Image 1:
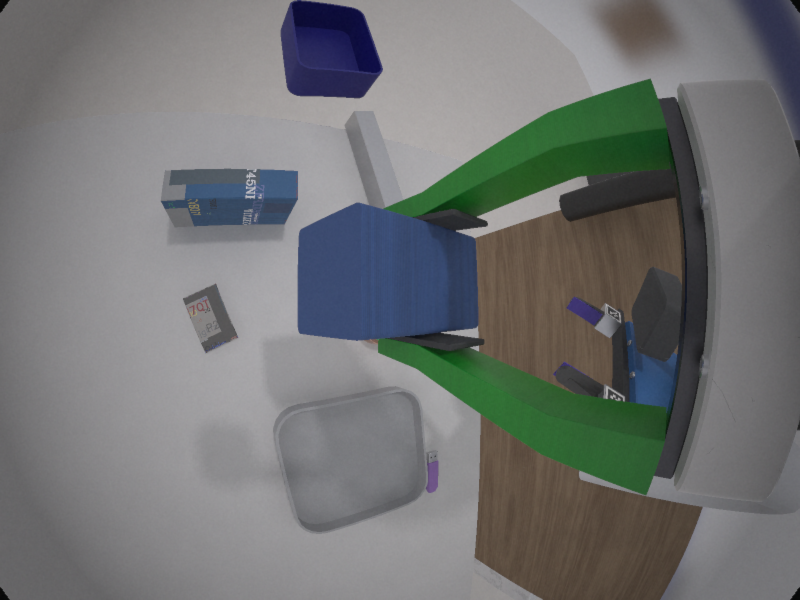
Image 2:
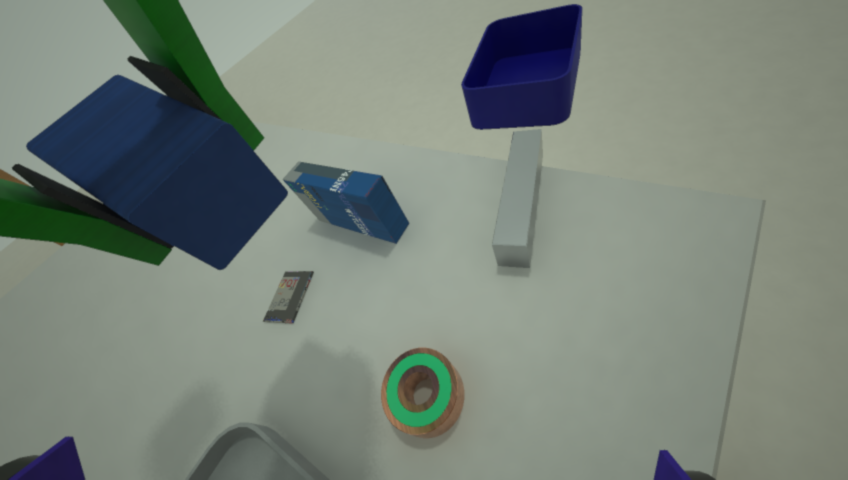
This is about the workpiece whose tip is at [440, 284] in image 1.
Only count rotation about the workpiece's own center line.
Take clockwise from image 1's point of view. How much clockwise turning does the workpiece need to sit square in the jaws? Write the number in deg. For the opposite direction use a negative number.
4
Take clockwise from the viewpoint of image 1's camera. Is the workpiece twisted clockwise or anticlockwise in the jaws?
Anticlockwise
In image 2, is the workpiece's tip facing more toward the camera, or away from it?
Toward
